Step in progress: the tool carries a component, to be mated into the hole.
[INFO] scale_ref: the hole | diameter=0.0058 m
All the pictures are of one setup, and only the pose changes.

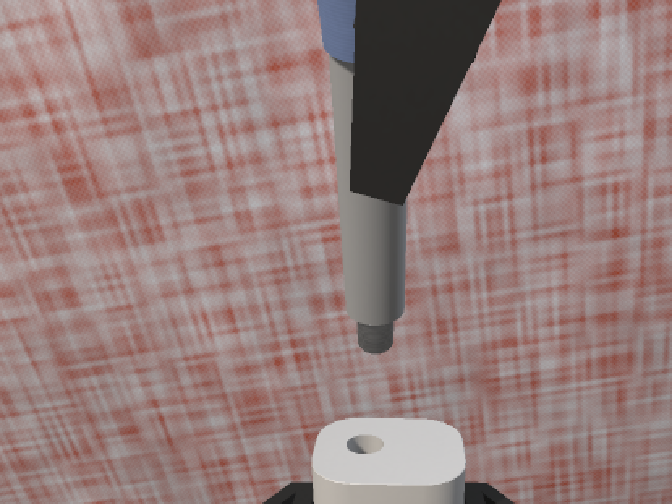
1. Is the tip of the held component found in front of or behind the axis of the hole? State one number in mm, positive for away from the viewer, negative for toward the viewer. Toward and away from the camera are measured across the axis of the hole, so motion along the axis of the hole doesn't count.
4.7
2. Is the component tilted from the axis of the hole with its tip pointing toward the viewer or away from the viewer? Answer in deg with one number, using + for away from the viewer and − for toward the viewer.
25

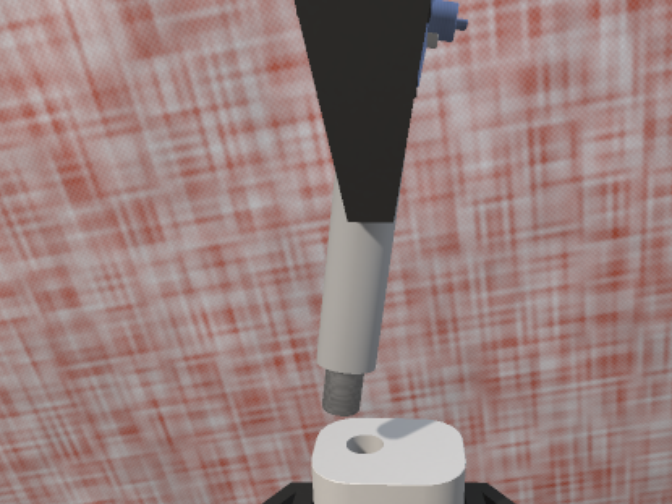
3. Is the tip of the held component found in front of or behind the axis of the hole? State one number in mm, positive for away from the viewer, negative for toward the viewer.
-3.5
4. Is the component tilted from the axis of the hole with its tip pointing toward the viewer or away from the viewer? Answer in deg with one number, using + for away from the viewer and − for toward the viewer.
-2
